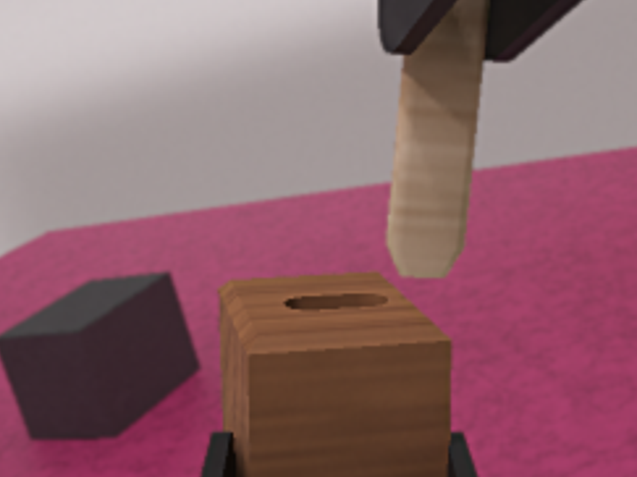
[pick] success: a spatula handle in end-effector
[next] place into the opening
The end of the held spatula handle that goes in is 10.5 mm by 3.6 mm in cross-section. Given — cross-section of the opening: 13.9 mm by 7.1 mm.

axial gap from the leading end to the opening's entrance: 3 mm
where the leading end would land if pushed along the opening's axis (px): (422, 299)
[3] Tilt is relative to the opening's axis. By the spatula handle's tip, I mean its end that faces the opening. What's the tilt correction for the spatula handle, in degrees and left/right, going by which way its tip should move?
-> 5° right
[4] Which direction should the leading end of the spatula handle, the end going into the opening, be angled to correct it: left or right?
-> right
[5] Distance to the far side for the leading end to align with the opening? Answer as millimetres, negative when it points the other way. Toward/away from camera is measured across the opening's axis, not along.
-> -1
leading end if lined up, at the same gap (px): (336, 277)
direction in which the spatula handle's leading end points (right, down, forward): [-0.08, 0.97, 0.22]
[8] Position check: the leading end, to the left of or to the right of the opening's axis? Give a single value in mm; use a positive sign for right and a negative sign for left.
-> +11
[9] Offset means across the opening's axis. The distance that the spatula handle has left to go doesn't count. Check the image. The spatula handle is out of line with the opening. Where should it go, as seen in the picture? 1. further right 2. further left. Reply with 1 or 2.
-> 2
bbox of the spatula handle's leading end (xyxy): [399, 273, 445, 277]
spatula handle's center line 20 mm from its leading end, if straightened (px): (424, 122)
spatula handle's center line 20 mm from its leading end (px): (437, 122)
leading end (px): (422, 275)
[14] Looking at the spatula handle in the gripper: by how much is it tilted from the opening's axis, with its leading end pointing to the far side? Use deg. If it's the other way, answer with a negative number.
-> -1
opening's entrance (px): (336, 301)
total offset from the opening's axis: 11 mm
